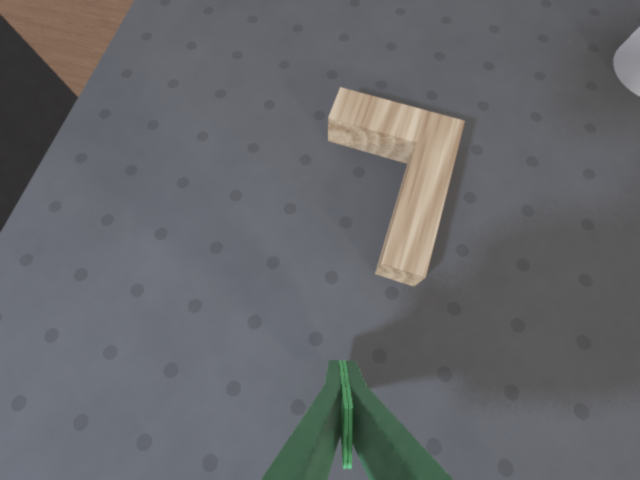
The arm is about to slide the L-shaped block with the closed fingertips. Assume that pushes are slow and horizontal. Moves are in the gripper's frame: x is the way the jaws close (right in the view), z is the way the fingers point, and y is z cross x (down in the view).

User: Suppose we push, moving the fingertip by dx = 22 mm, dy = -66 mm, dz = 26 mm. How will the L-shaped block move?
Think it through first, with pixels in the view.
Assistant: The push goes from [342, 383] to [386, 231].
In the view, it goes mostly up.
The center of mass is at [403, 170]. Projected to the push's height, it's at [405, 166].
The push's line passes through the center of mass.
Pushing up, through the center of mass, slides it with almost no turn.
Answer: It slides along with almost no turn.

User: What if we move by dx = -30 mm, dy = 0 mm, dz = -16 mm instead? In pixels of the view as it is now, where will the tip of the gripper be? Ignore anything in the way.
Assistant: [267, 400]
